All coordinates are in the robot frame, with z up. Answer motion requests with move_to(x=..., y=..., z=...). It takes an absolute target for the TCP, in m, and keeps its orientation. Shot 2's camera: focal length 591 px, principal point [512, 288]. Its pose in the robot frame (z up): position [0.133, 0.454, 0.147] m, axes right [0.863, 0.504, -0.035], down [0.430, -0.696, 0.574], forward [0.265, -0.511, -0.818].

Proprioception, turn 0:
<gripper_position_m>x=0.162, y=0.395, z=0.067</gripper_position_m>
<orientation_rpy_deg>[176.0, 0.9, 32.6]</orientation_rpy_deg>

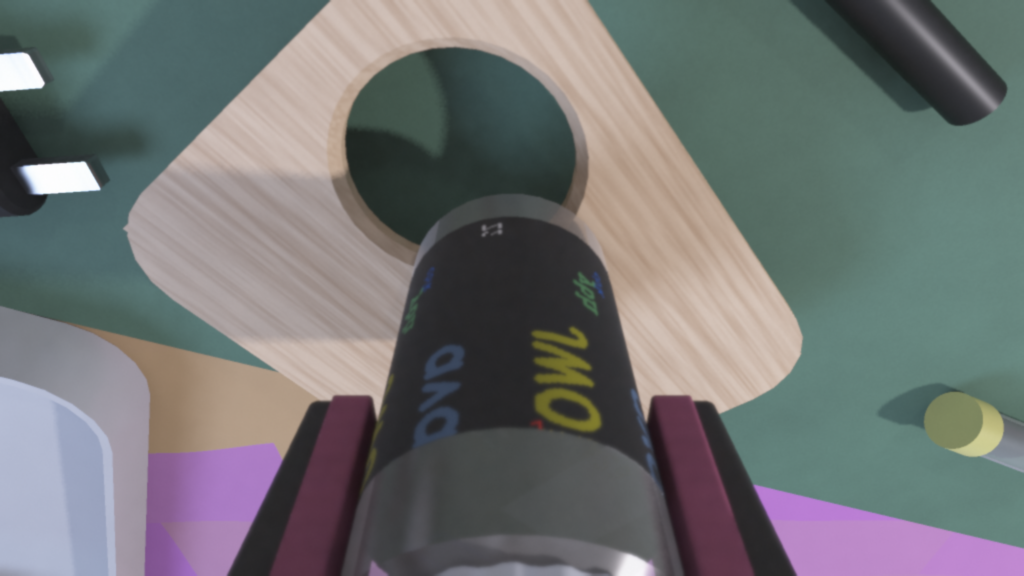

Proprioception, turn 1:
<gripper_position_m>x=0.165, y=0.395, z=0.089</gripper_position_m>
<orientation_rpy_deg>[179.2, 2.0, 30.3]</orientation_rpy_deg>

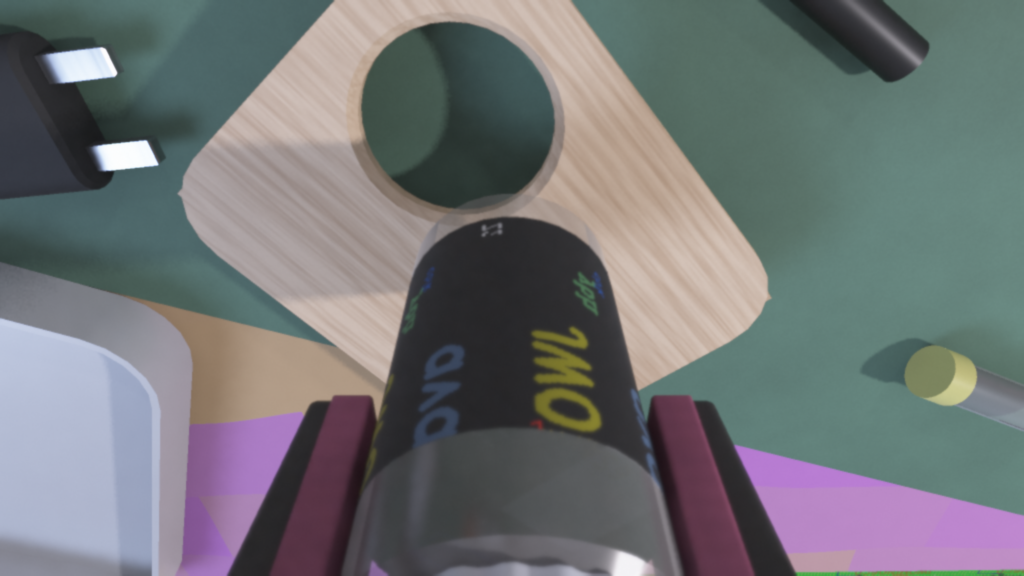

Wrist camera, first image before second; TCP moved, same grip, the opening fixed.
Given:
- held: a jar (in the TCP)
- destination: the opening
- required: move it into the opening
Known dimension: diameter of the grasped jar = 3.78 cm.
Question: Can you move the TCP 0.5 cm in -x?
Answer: move_to(x=0.160, y=0.395, z=0.089)
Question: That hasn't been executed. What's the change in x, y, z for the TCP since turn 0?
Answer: x=0.003, y=0.000, z=0.022
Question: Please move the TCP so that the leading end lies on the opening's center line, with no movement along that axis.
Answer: move_to(x=0.144, y=0.407, z=0.089)
